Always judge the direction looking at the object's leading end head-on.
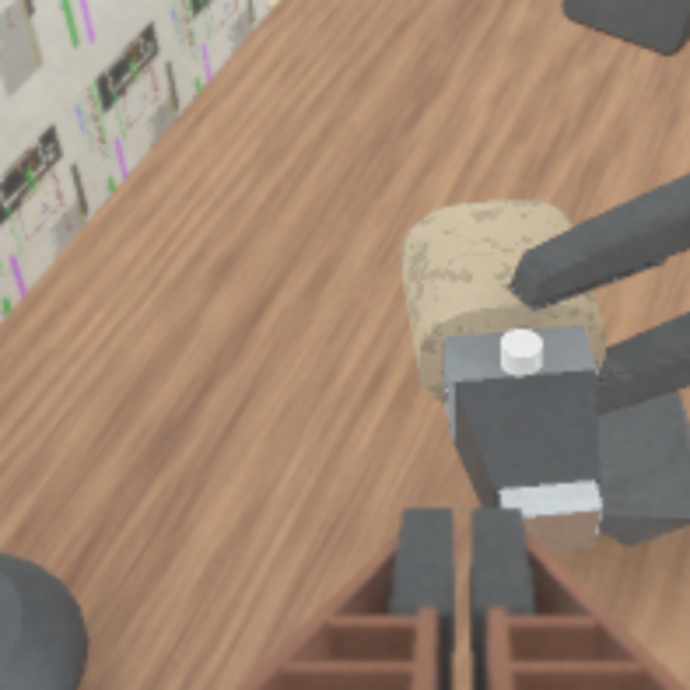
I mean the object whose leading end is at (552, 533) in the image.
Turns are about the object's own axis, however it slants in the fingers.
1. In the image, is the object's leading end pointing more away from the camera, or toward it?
Toward
